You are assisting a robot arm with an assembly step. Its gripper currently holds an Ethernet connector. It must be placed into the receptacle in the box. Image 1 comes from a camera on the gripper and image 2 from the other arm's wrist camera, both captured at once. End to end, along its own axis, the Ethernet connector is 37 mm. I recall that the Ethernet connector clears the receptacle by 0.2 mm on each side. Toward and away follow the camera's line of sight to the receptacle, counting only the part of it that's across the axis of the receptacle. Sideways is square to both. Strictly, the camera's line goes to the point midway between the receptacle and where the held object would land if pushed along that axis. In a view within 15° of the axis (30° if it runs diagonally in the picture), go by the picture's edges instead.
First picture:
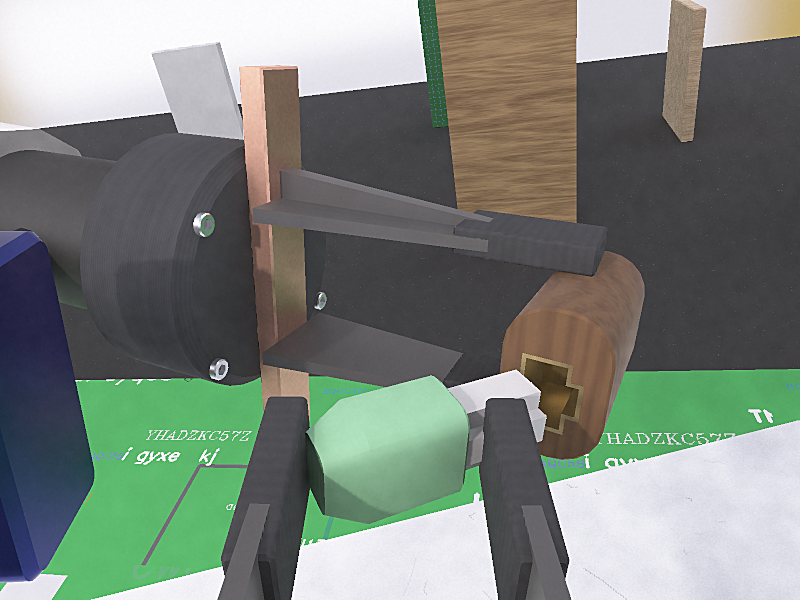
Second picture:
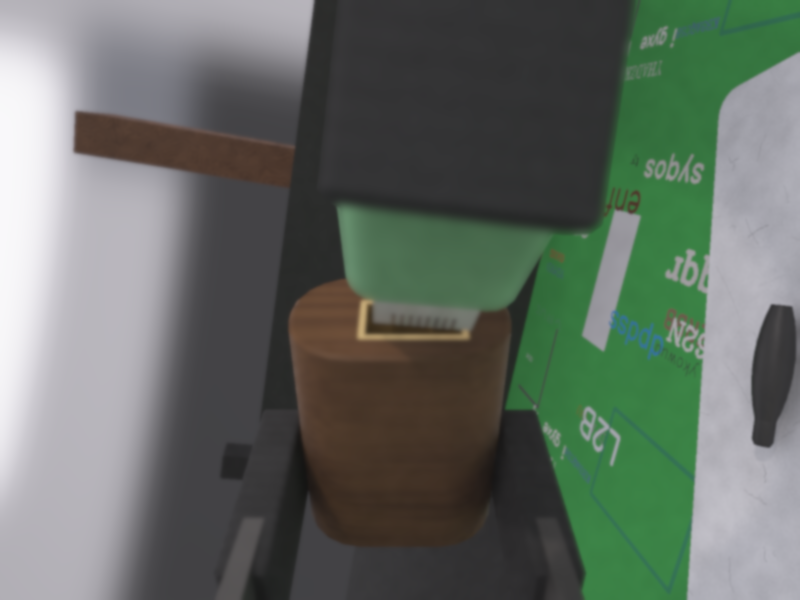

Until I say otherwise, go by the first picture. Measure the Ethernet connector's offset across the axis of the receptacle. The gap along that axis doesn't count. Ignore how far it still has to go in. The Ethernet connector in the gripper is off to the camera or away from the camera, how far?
Away from the camera, 2 mm.

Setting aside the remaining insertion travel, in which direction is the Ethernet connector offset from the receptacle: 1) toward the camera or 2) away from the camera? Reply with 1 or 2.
2

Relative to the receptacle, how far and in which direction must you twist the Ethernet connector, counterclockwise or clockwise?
Twist it 3.8° counterclockwise.

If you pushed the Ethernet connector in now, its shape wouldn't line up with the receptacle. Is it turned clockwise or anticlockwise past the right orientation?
It's turned clockwise past it.

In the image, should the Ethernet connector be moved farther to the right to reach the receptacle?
Yes

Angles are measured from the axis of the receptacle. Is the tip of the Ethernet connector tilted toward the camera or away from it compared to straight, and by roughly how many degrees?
Toward the camera, 15.4°

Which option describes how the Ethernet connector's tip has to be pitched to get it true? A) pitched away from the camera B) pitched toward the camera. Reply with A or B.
A

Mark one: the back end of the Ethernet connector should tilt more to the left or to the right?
right

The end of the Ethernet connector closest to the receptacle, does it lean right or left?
It leans right.

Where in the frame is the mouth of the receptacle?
(542, 394)

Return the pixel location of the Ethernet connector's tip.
(524, 408)

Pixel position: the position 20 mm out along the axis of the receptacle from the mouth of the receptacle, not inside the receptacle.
(504, 459)

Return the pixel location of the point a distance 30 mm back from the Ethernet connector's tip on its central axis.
(358, 459)

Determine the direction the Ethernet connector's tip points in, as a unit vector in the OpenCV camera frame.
[0.90, -0.18, 0.40]

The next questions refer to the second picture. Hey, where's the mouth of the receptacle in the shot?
(412, 319)

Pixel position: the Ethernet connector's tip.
(423, 301)

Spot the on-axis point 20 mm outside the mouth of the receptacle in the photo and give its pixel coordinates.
(415, 168)

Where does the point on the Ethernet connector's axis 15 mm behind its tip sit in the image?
(434, 246)

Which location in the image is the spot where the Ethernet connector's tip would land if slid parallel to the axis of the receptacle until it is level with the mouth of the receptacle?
(423, 327)

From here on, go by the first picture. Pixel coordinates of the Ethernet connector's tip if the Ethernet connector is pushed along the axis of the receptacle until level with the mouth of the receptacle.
(531, 397)
